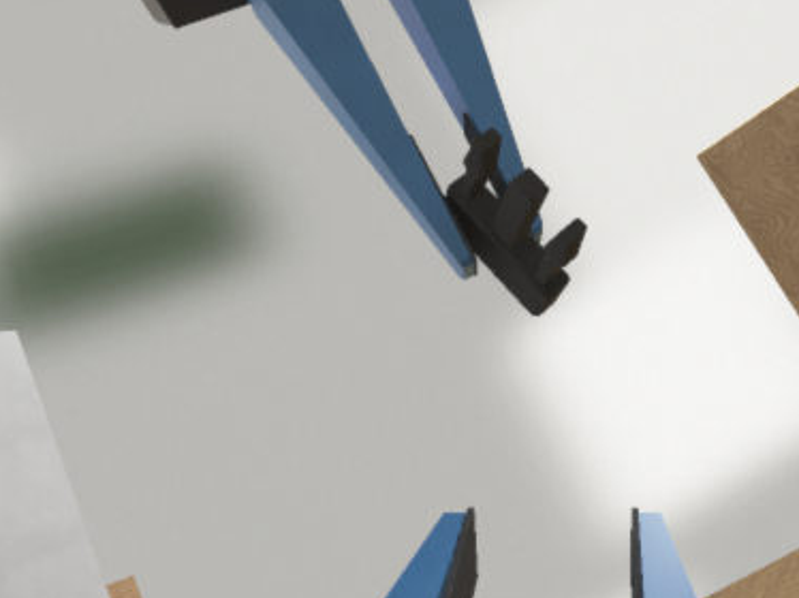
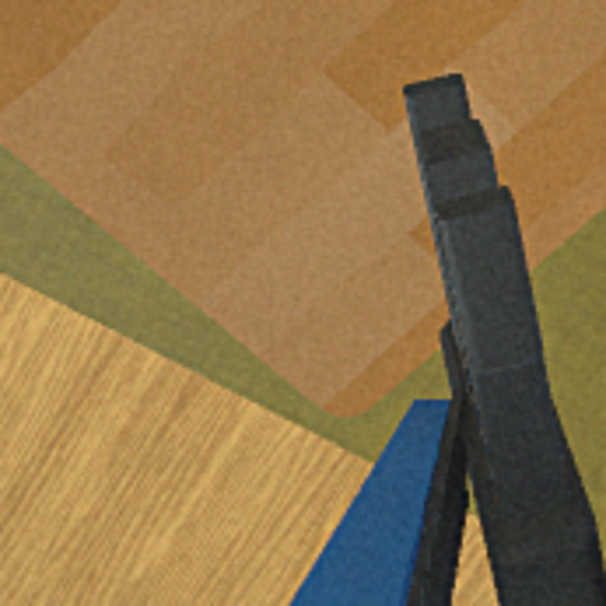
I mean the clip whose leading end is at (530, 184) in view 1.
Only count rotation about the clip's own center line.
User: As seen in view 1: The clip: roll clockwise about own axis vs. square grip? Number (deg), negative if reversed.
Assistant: -15

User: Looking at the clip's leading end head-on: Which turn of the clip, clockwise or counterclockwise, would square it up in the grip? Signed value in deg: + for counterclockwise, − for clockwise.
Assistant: -15

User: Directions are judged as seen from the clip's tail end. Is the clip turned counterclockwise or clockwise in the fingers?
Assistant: Clockwise

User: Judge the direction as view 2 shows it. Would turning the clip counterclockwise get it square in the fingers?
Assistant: No
